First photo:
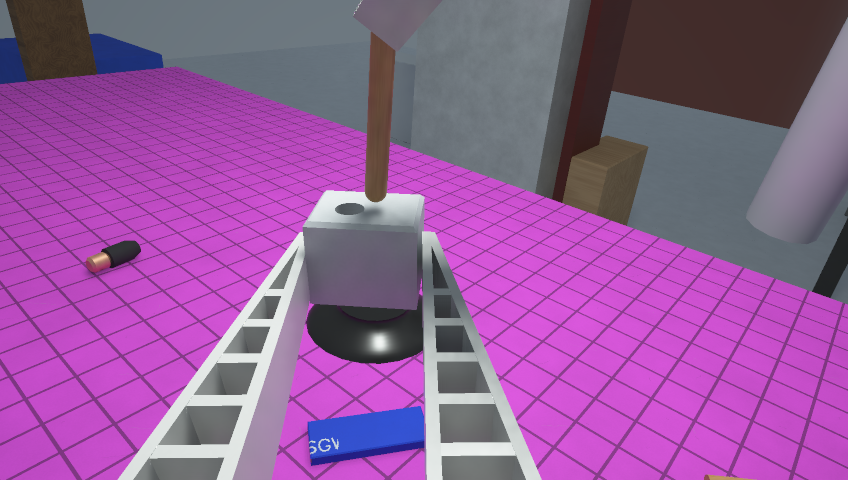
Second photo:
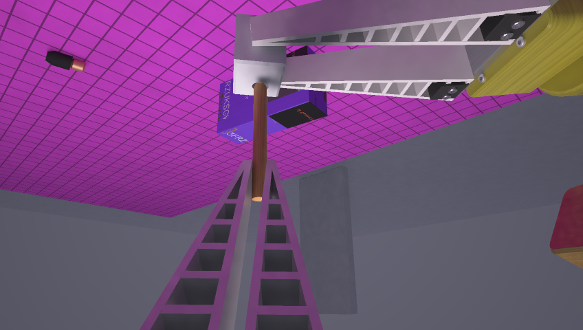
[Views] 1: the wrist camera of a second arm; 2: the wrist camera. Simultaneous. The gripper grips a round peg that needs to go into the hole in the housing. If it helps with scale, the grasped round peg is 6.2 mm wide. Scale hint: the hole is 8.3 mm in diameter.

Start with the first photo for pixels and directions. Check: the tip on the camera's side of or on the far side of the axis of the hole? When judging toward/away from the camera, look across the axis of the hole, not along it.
camera's side
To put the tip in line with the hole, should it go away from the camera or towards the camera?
away
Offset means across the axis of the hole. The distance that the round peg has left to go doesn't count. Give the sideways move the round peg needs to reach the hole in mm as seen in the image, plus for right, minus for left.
-7 mm
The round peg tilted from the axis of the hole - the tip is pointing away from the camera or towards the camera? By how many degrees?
away, 1 degree
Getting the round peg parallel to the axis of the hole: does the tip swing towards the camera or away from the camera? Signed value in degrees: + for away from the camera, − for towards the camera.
-1
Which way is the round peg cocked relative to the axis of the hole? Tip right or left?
left
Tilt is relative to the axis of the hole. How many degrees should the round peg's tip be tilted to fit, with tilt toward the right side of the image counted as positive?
4°
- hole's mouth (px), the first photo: (349, 208)
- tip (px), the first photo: (375, 201)
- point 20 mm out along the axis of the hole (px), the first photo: (345, 140)
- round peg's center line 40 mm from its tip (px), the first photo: (382, 53)
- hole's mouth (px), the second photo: (260, 86)
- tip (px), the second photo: (260, 83)
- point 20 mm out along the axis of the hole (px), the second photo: (259, 122)
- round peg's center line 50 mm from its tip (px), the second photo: (259, 180)
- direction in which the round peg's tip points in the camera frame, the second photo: [-0.02, -0.93, 0.38]
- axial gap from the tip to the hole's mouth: 3 mm
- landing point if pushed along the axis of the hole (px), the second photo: (260, 78)
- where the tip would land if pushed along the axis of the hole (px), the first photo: (375, 209)
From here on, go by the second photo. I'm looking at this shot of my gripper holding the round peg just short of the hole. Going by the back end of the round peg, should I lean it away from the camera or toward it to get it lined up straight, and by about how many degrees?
Away from the camera, 4°
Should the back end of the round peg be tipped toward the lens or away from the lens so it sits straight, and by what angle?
Away from the lens, 4°
